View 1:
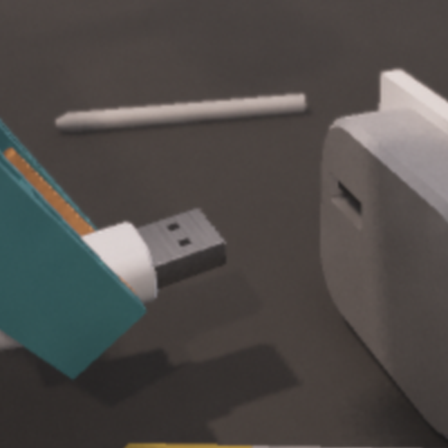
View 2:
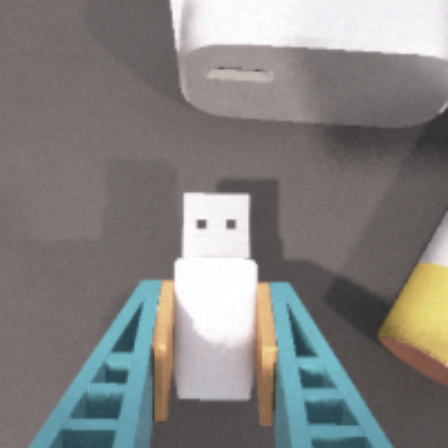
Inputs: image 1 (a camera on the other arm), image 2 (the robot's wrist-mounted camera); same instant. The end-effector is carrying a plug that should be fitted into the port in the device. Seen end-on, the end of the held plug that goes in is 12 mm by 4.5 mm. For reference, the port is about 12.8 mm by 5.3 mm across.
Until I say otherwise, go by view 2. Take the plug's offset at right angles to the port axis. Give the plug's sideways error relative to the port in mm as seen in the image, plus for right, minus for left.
-2.3 mm
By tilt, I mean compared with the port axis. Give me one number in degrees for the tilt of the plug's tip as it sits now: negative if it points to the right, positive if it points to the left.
+3°
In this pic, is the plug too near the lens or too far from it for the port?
Too far
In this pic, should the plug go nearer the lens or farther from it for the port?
Nearer
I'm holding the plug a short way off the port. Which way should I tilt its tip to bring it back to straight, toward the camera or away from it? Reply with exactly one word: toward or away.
away
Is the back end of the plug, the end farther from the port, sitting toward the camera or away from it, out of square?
Away from it
